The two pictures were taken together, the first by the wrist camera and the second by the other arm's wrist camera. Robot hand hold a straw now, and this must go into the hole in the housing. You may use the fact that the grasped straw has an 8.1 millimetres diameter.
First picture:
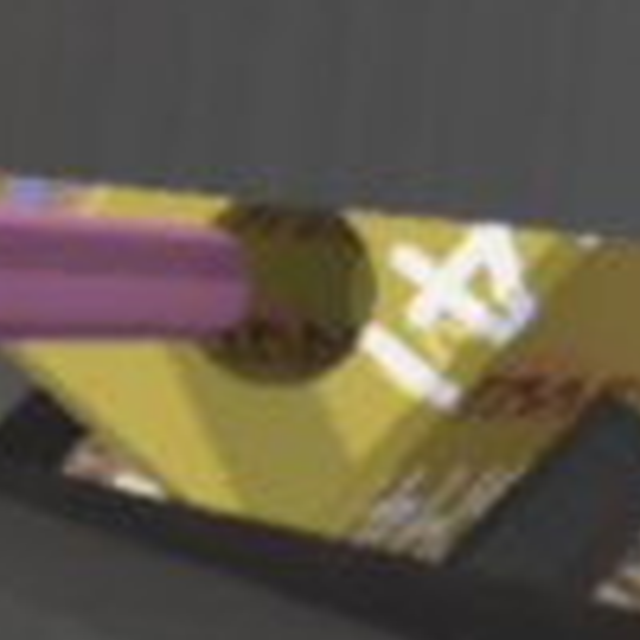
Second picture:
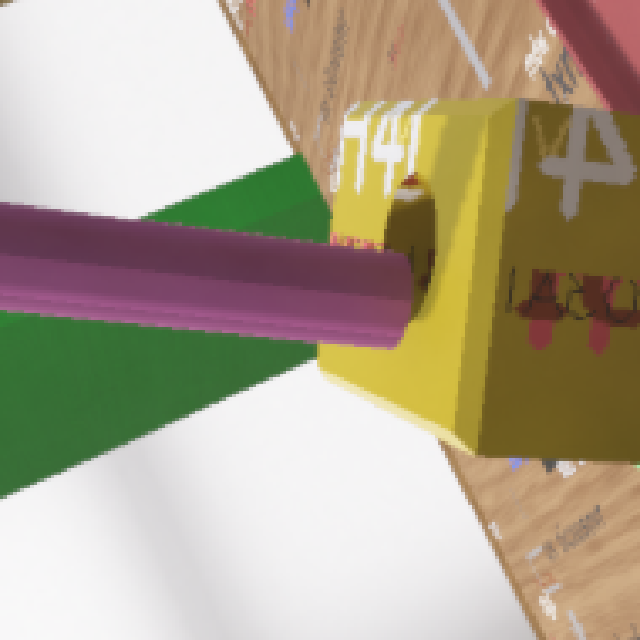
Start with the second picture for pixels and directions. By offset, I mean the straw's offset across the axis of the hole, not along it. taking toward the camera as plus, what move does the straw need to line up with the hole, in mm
-2.8 mm

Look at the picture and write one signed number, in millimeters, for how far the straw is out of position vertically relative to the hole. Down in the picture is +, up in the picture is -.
+4.4 mm
